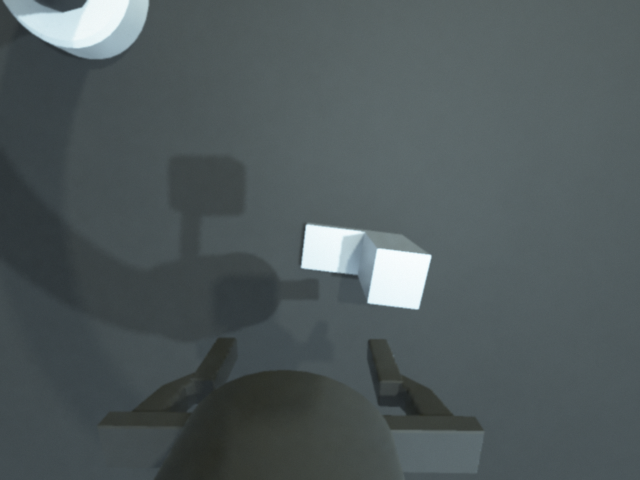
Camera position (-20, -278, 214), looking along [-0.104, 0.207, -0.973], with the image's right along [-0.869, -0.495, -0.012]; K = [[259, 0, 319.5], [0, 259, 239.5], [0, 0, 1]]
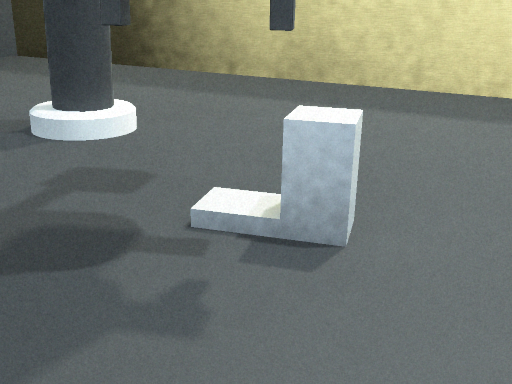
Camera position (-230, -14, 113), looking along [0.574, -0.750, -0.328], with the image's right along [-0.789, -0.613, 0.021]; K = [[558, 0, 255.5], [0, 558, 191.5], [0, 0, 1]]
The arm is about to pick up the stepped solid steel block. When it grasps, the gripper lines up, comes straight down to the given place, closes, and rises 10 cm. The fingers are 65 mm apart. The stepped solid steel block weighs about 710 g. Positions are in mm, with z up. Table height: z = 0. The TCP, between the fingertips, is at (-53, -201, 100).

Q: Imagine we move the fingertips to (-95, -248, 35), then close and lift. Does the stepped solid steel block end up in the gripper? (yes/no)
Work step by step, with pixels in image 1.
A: Open fingertips: (346, 266) and (436, 267)
Their height above the table: 35 mm
Way in: clear.
The fingers overlap it by 26 mm from their tips.
Width at the pads: 33 mm
Once gripped, the pads press on it about 5° from head-on.
Weight: about 710 g
Center of mass: (375, 261), 9 mm horizontally from the middle of where it's gripped
The pads can hold that.
Answer: yes
